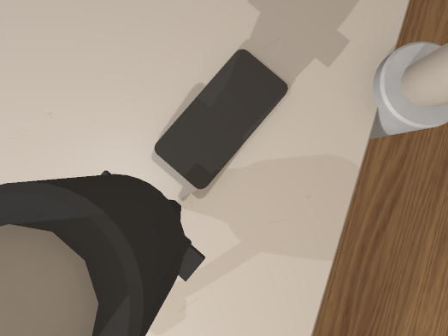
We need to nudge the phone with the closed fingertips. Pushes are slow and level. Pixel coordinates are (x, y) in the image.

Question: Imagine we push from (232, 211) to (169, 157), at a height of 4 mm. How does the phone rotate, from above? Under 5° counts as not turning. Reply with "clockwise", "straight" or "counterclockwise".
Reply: clockwise
